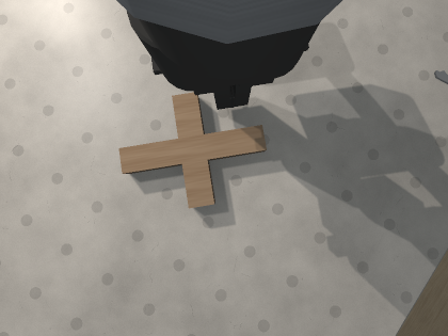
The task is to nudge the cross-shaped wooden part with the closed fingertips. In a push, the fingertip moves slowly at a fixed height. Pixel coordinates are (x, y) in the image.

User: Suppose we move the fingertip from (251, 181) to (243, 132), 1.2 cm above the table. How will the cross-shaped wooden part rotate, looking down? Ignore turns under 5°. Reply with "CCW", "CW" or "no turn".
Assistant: CCW
